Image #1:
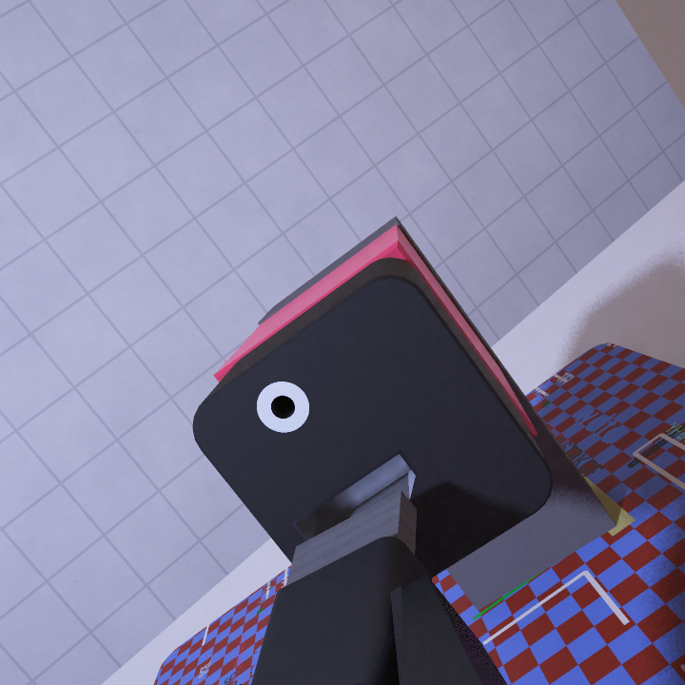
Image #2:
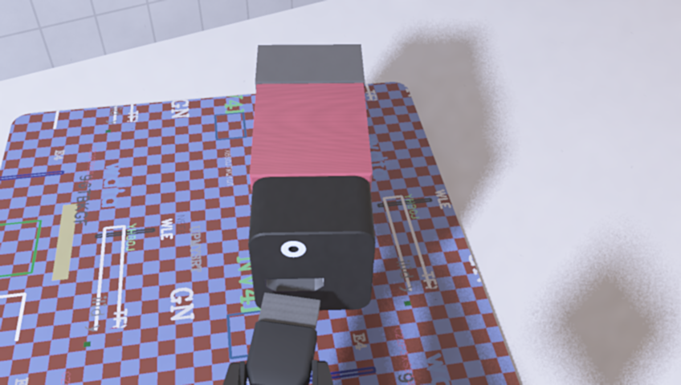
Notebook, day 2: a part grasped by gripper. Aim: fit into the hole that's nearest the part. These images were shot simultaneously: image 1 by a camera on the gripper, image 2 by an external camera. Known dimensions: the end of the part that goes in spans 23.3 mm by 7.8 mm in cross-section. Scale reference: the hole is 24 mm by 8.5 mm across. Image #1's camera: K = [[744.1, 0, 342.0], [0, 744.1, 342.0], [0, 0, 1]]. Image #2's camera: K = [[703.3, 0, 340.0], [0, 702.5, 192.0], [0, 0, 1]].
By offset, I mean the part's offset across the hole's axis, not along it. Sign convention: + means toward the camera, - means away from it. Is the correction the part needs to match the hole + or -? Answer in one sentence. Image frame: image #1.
The correction is +.

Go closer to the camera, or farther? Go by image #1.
Closer.

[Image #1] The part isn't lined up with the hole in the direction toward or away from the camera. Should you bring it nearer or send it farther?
Nearer

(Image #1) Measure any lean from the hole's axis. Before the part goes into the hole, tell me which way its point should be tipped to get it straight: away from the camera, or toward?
Away

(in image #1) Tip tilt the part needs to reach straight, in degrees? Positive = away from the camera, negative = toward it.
+13°

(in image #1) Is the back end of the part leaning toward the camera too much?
No

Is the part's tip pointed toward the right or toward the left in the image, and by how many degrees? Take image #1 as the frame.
Toward the right, 2°
